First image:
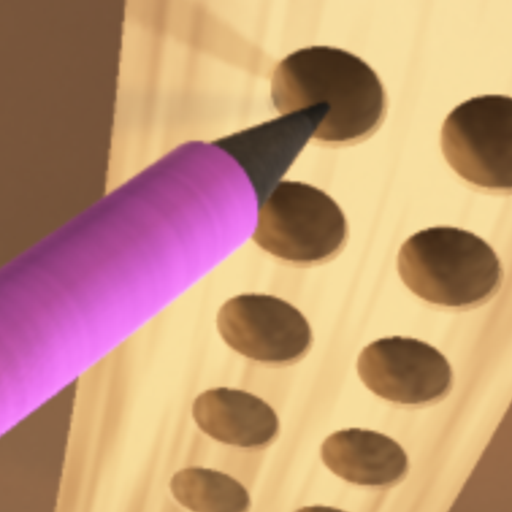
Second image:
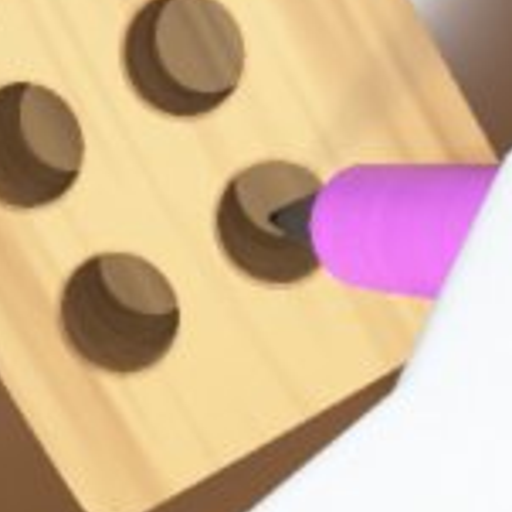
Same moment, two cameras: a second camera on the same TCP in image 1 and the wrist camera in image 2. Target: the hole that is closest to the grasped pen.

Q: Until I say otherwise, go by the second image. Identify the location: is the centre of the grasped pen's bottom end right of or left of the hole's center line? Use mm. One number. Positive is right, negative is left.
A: -0.5

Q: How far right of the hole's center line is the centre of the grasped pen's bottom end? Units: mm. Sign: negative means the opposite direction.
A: -0.5

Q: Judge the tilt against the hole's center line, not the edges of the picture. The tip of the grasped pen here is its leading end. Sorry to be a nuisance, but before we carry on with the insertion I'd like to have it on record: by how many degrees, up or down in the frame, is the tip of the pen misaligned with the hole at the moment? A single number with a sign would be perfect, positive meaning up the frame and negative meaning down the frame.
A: -6°

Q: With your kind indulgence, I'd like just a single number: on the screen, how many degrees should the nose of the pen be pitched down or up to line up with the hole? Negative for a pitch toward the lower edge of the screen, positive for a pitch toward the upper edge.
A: +6°

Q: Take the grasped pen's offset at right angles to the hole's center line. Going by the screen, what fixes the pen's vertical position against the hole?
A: Bring it lower

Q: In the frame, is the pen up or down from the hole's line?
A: It's up from the line in the frame.

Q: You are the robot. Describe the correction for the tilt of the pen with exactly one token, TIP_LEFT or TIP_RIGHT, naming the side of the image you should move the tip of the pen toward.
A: TIP_RIGHT

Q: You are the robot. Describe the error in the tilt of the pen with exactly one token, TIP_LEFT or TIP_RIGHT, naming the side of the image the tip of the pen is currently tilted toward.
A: TIP_LEFT
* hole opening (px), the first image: [326, 98]
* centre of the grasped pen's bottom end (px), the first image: [325, 106]
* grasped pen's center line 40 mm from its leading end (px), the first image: [93, 281]
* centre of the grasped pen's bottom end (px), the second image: [272, 217]
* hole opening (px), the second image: [277, 223]
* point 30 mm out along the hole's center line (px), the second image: [262, 284]
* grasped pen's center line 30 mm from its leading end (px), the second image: [406, 229]
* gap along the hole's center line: 0.4 mm
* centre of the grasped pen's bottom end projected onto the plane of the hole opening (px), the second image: [272, 217]
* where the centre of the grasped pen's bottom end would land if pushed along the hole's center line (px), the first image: [326, 103]
